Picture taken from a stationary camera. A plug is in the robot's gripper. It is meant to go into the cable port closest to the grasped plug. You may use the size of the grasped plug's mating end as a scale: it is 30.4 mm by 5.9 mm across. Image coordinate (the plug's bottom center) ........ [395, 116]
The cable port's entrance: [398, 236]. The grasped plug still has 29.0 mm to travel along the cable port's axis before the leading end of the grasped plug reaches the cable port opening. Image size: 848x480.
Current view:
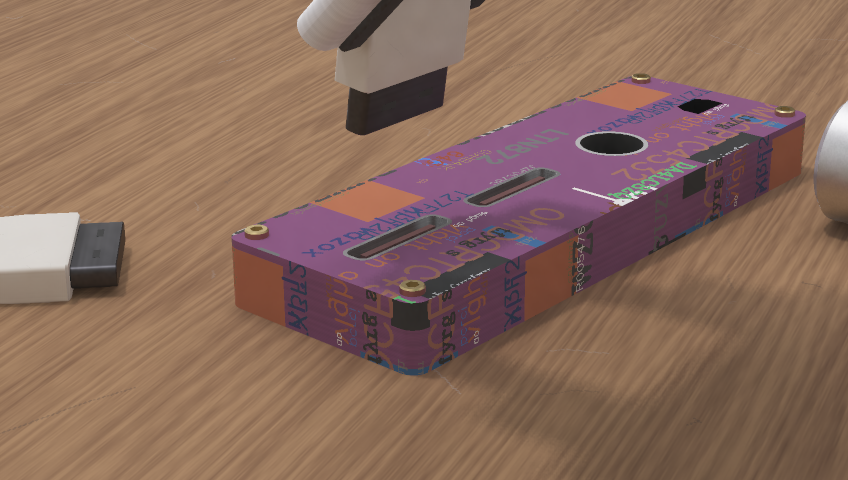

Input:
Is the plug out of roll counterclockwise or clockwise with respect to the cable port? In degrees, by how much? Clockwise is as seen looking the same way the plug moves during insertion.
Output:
3 degrees counterclockwise
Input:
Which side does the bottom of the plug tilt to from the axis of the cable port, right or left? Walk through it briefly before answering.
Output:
Bottom at [395, 116]
20 mm back along its center line: [404, 34]
If it were straight, that would be at [394, 32]
The difference has a component of 10.4 px right
At about 4.46 px/mm, that's 10.4 / 4.46 = 2.3 mm
Its back end leans asin(2.3 / 20) = 7° that way, so its bottom points left
=> left
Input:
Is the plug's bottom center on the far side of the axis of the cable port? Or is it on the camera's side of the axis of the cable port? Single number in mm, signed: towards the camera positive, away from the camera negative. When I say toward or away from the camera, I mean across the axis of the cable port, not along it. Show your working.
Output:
Bottom at [395, 116], cable port at [398, 236]
Gap along the axis ≈ 29.0 mm
Pushed straight in, it lands at [397, 233]
Its miss has a component of 3.2 px away from the camera
Scale that way ≈ 1.63 px/mm
Offset = 3.2 / 1.63 = 2.0 mm
=> -2.0
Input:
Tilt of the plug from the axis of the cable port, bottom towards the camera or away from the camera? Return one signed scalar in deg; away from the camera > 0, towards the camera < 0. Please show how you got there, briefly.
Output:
Bottom at [395, 116]
20 mm back along its center line: [404, 34]
If it were straight, that would be at [394, 32]
The difference has a component of 1.8 px towards the camera
At about 1.21 px/mm, that's 1.8 / 1.21 = 1.5 mm
Its back end leans asin(1.5 / 20) = 4° that way, so its bottom points away from the camera
=> 4
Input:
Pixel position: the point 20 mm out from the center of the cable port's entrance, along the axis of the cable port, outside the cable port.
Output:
[397, 156]
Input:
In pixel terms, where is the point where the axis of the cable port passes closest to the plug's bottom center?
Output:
[396, 119]
